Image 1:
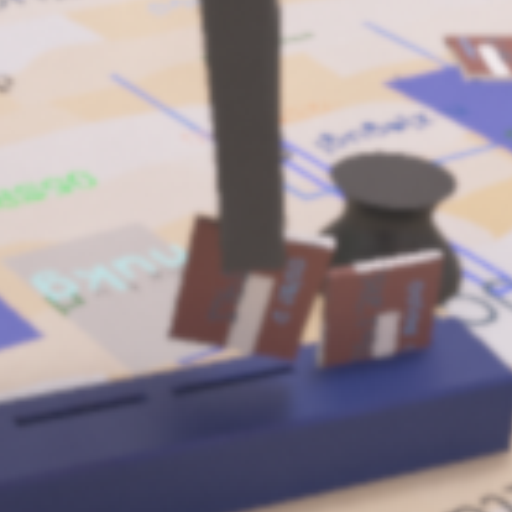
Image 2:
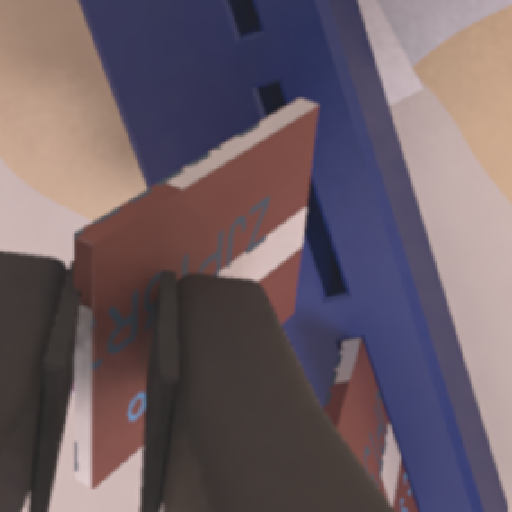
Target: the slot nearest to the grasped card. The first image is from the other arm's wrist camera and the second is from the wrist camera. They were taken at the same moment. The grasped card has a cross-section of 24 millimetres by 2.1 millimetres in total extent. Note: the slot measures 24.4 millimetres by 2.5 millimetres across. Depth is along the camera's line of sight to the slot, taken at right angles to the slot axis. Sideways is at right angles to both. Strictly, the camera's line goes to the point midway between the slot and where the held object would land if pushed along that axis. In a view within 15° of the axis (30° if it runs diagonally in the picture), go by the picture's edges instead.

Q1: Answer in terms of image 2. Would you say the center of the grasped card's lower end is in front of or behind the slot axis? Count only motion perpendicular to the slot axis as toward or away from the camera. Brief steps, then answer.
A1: Image 2: leading end at (297, 210), slot at (302, 194)
Image 1: leading end at (231, 346), slot at (233, 379)
Let g be the gap along the axis, d the offset away from image 2's camera, and s the offset to the right in image 2
s ≈ 0.3 mm
In image 2 it looks 1.7 mm out along the axis: 0.38 g + 0.93 d = 1.7
In image 1 it looks 6.0 mm out along the axis: 0.85 g - 0.16 d + 0.51 s = 6.0
Solving: g = 6.7 mm, d = -0.9 mm
=> in front
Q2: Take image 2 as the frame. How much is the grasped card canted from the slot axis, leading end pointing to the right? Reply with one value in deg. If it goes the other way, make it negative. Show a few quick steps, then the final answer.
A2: Leading end at (297, 210)
30 mm back along its center line: (99, 358)
If it were straight, that would be at (225, 353)
The difference has a component of 113.2 px to the left
At about 13.13 px/mm, that's 113.2 / 13.13 = 8.6 mm
Its tail end leans asin(8.6 / 30) = 17° that way, so its leading end points to the right
=> 17
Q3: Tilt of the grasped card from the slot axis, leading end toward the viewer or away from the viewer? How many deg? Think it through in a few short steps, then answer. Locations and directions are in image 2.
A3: Leading end at (297, 210)
30 mm back along its center line: (99, 358)
If it were straight, that would be at (225, 353)
The difference has a component of 79.0 px away from the viewer
At about 11.17 px/mm, that's 79.0 / 11.17 = 7.1 mm
Its tail end leans asin(7.1 / 30) = 14° that way, so its leading end points toward the viewer
=> toward, 14°
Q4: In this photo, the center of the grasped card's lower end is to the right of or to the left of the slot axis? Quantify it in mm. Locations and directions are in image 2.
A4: right, 0.3 mm
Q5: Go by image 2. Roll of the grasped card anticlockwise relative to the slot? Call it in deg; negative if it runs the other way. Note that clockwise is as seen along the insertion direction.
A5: -27
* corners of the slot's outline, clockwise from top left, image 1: (170, 387), (289, 364), (295, 371), (175, 394)
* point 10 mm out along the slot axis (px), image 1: (236, 332)
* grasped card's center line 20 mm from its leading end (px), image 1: (251, 276)
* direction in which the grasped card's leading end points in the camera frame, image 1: [-0.19, 0.54, 0.82]
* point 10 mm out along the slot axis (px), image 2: (284, 228)
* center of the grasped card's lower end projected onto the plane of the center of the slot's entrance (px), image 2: (308, 188)
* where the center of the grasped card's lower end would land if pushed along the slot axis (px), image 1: (229, 377)
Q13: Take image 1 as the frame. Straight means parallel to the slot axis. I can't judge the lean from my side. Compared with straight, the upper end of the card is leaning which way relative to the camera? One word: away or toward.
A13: toward
